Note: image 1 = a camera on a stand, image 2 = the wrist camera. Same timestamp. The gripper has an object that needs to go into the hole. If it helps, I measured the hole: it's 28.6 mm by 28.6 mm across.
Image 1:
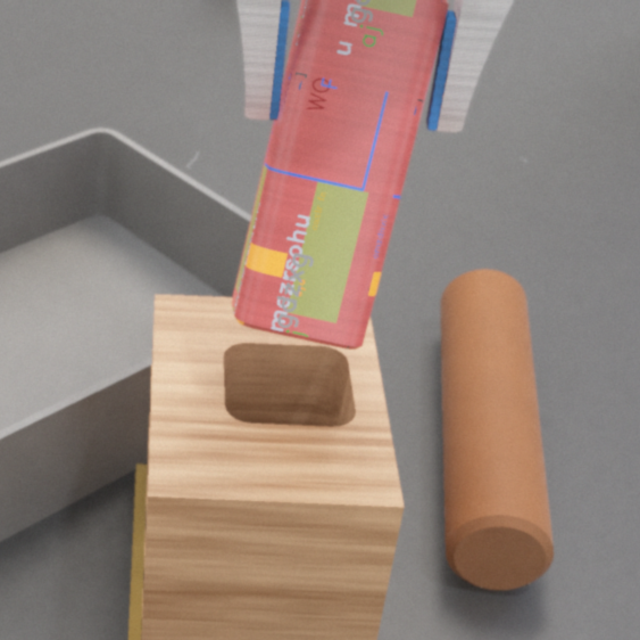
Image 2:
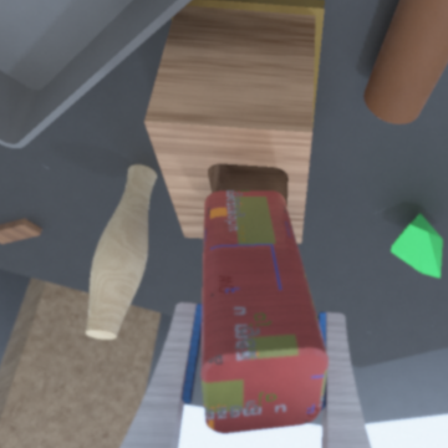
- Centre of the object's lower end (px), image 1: (294, 327)
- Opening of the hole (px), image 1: (288, 383)
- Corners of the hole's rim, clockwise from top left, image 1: (222, 341), (346, 346), (358, 428), (225, 422)
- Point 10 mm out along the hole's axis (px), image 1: (292, 347)
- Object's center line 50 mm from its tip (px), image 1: (349, 98)
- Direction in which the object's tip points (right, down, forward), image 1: [-0.21, 0.96, 0.20]
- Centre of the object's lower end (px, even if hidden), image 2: (245, 224)
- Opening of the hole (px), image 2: (249, 189)
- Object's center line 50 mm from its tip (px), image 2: (257, 324)
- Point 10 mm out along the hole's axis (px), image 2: (246, 212)
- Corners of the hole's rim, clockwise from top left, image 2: (205, 162), (288, 167), (287, 213), (215, 209)
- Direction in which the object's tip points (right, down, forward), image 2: [-0.18, -0.58, 0.80]
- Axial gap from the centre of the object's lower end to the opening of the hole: 15 mm
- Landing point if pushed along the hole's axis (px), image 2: (249, 189)
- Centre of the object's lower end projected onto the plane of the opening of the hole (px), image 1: (287, 382)

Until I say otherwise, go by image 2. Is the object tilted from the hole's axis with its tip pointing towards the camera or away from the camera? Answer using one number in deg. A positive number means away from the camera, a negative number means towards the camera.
27

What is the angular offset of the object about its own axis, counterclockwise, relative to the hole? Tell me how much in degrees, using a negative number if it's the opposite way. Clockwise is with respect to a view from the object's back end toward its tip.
-3

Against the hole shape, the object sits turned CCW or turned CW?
CW

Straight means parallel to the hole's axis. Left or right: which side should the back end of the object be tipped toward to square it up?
Left

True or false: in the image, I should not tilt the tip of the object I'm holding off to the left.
True

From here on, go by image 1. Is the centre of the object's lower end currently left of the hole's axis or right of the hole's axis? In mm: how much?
0 mm
